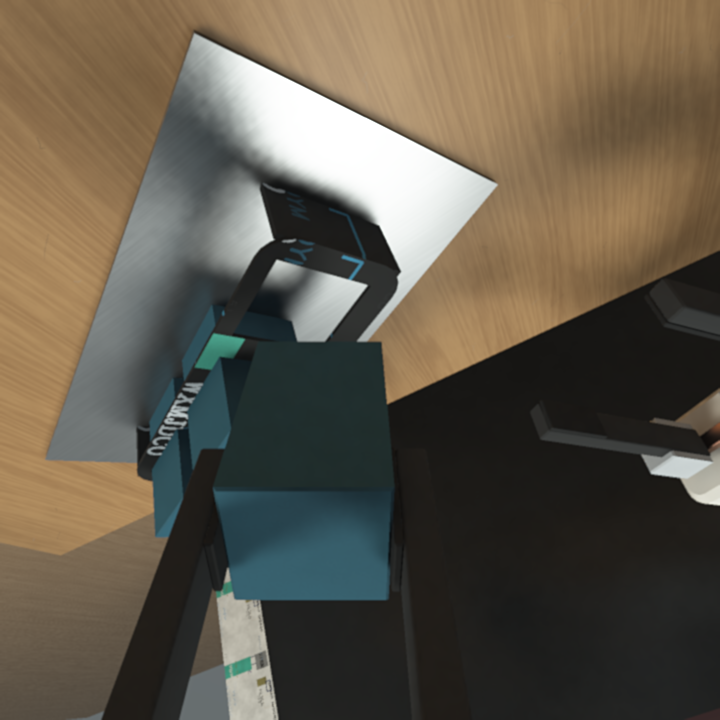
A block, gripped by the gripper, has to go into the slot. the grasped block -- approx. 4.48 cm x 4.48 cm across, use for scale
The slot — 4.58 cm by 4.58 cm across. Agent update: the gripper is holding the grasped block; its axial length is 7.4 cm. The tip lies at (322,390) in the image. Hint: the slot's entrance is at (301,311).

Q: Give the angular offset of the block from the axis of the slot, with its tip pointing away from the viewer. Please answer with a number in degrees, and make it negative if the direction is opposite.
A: 24
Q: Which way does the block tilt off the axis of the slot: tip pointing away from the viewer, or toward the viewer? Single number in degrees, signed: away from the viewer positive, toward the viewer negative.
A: 24
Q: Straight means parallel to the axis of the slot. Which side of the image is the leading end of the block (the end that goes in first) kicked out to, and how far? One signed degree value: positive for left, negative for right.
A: -12°
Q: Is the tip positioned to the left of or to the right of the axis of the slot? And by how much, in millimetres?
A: left, 1 mm
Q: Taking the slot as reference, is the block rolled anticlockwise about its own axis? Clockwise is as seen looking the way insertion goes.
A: yes
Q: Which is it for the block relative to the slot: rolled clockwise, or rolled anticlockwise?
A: anticlockwise
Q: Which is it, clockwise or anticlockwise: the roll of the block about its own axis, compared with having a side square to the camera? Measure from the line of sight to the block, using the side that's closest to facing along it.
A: anticlockwise
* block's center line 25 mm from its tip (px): (318,432)
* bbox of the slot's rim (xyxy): [231, 259, 371, 352]
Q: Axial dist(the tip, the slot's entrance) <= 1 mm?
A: no
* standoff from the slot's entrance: 44 mm
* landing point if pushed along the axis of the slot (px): (298,309)
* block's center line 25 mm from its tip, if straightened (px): (338,446)
